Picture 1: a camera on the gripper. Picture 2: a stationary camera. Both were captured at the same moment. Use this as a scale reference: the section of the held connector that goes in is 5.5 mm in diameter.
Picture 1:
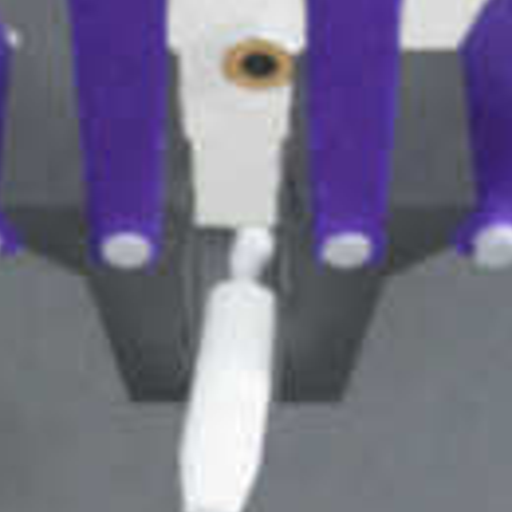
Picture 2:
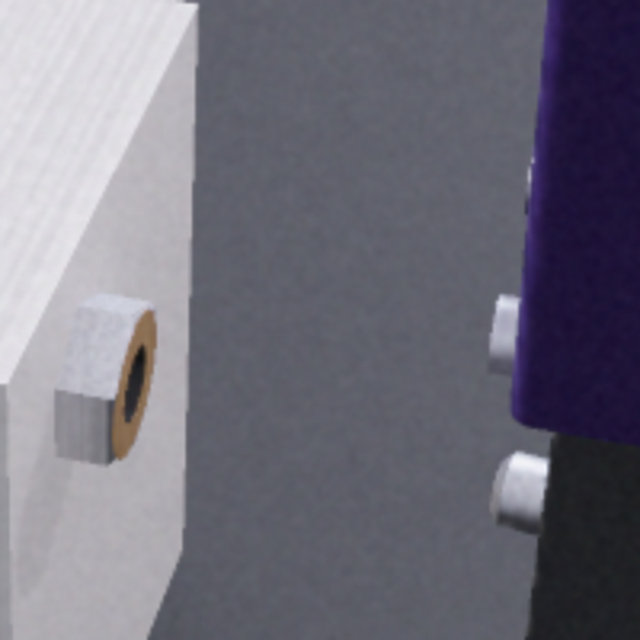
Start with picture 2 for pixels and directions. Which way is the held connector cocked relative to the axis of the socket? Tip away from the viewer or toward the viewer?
Away
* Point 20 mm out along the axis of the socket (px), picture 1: (255, 177)
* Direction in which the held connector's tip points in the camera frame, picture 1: [0.14, -0.90, 0.40]
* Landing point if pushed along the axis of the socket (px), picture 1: (259, 81)
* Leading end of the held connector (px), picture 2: (497, 486)
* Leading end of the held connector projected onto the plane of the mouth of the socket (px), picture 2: (135, 417)
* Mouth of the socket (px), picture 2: (134, 384)
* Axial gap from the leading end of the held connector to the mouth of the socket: 27.0 mm
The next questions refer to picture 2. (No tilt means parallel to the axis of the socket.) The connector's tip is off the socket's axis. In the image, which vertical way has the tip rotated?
Up
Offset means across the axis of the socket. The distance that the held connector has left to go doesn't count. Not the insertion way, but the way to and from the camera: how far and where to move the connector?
2.4 mm closer to the camera
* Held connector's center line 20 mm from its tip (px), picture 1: (234, 360)
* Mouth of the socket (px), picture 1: (259, 65)
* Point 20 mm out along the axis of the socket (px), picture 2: (405, 435)
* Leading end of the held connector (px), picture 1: (254, 234)
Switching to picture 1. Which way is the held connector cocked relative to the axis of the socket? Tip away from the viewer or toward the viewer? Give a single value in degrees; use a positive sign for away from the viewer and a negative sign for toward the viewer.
0.4
